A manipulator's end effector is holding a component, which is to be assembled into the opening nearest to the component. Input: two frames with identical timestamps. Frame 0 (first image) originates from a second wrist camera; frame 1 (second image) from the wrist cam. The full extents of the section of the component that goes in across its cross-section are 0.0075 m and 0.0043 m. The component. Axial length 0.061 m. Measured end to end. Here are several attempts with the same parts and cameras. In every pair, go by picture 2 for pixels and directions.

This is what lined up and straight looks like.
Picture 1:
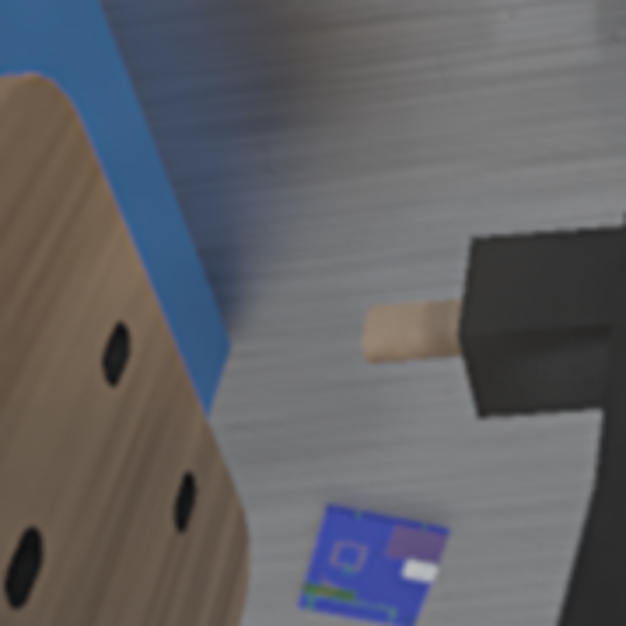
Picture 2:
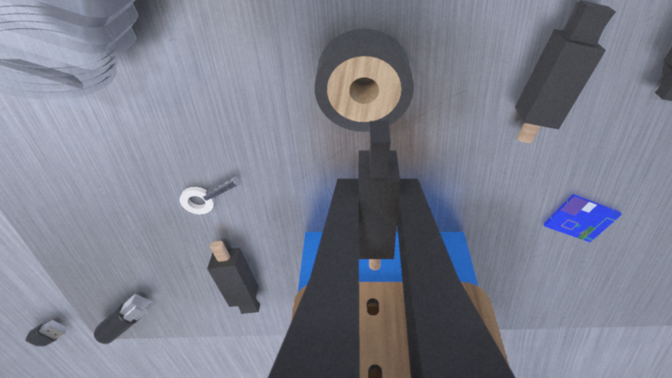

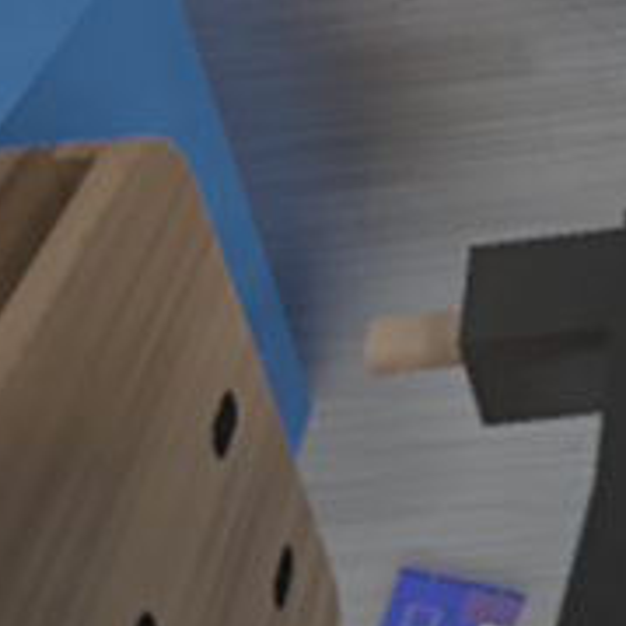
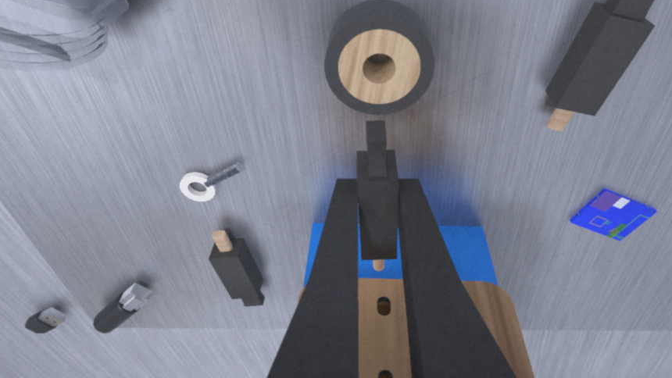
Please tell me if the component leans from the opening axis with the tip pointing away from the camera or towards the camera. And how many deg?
1.7° towards
